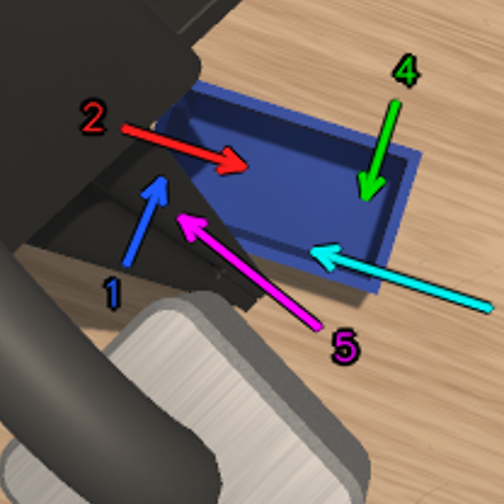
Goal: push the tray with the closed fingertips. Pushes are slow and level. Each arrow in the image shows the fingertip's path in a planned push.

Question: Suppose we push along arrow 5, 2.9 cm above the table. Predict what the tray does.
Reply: It slides, and turns clockwise by about 15° (seen from above).
